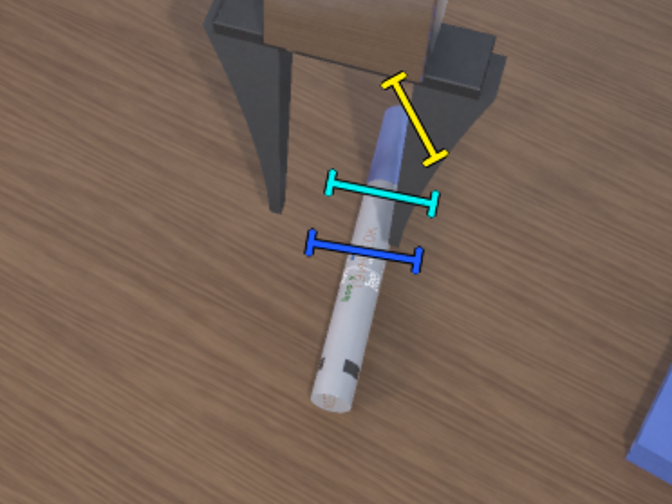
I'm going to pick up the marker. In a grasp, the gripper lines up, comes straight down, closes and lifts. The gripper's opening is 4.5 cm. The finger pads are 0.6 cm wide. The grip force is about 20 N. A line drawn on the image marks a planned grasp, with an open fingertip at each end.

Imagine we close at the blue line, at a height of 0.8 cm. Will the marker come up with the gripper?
Yes
